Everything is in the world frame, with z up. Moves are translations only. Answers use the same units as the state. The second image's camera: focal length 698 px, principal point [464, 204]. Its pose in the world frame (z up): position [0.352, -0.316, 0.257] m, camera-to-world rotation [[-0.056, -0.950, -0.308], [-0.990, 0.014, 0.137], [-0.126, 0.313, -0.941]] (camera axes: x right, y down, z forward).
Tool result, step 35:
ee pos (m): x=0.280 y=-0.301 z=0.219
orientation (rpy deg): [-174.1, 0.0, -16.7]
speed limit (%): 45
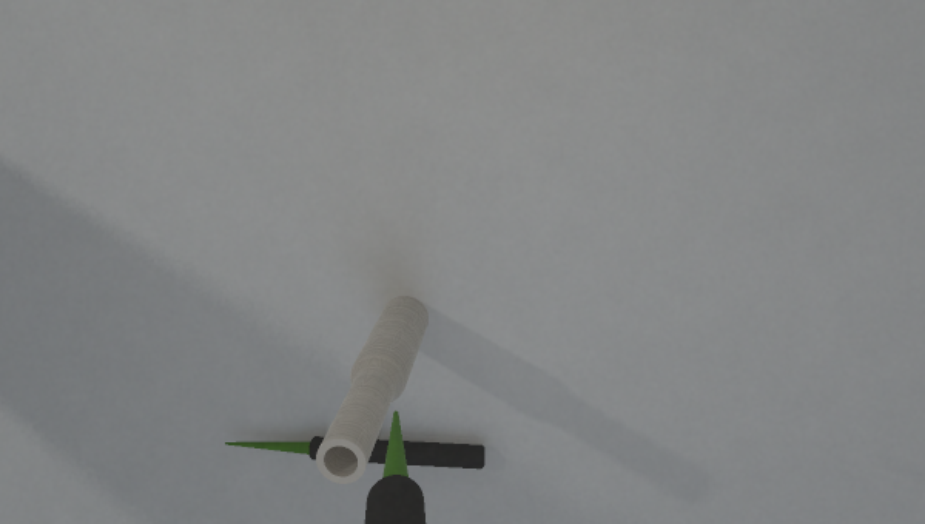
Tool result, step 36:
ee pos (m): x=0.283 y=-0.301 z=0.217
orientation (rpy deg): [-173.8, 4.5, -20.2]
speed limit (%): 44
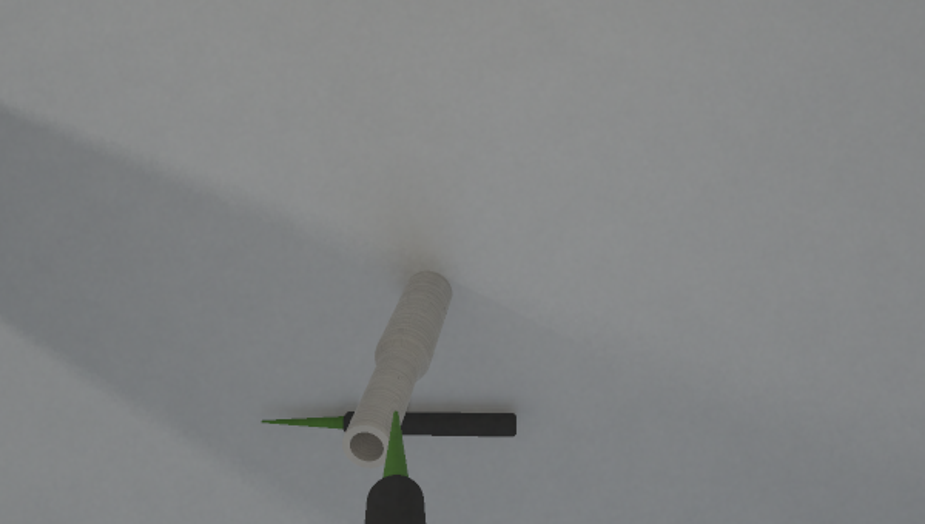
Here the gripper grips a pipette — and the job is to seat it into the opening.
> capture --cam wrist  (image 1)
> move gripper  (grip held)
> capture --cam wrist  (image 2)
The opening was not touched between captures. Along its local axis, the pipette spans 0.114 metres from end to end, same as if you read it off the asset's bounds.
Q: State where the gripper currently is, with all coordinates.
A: x=0.283 y=-0.301 z=0.217

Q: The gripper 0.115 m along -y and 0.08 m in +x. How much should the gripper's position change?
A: x=0.080 y=-0.115 z=0.000

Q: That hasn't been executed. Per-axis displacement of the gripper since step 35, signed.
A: x=0.003 y=0.000 z=-0.002
